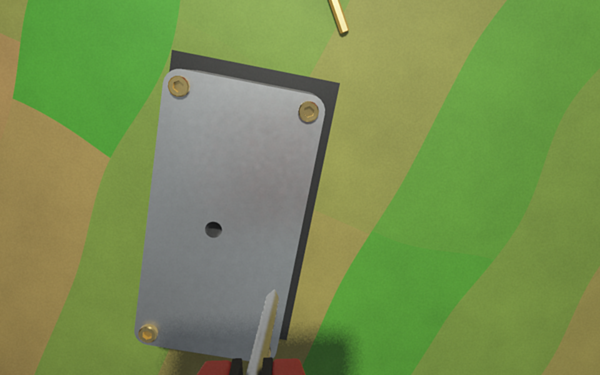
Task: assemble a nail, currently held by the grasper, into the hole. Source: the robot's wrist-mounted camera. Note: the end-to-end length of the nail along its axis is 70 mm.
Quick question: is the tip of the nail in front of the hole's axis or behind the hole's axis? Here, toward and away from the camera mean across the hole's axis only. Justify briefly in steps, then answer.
Tip at (274, 290), hole at (213, 229)
Gap along the axis ≈ 25.0 mm
Pushed straight in, it lands at (277, 258)
Its miss has a component of 10.3 px away from the viewer
Scale that way ≈ 2.62 px/mm
Offset = 10.3 / 2.62 = 3.9 mm
Final answer: behind
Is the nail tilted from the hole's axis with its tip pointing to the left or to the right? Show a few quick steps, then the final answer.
Tip at (274, 290)
30 mm back along its center line: (261, 345)
If it were straight, that would be at (269, 347)
The difference has a component of 7.7 px to the left
At about 4.12 px/mm, that's 7.7 / 4.12 = 1.9 mm
Its tail end leans asin(1.9 / 30) = 4° that way, so its tip points to the right
Final answer: right
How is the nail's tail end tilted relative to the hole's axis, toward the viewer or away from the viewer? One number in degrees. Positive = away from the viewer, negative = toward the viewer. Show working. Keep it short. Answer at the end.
If it were straight, the nail would be seen about 27° from end-on
It's seen about 26° from end-on
Its tail end leans 27 - 26 = 1° toward the viewer, so its tip points away from the viewer
Final answer: -1
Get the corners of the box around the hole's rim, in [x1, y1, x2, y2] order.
[204, 221, 222, 237]
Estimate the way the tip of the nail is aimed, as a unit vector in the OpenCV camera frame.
[0.05, -0.22, 0.97]
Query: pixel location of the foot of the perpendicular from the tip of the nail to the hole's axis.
(198, 257)
